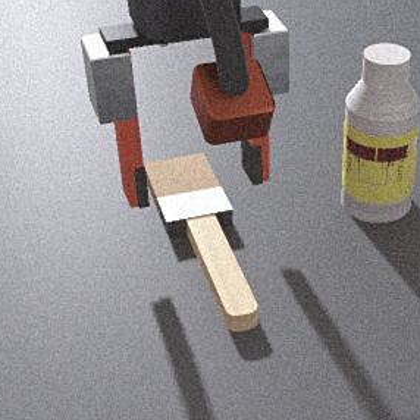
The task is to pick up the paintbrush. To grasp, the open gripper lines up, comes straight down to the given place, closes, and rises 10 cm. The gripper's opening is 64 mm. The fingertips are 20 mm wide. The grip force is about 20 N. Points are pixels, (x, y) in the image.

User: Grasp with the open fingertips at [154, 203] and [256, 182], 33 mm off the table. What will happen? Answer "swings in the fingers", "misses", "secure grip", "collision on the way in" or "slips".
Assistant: misses
